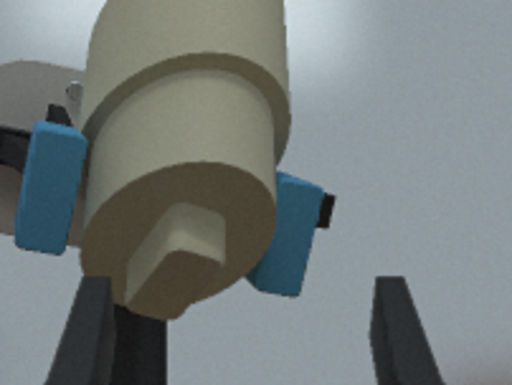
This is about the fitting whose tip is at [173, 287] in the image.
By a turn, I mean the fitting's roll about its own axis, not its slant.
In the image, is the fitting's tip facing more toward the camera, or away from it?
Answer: Toward

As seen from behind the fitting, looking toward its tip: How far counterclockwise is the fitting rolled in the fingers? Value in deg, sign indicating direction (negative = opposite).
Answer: 10
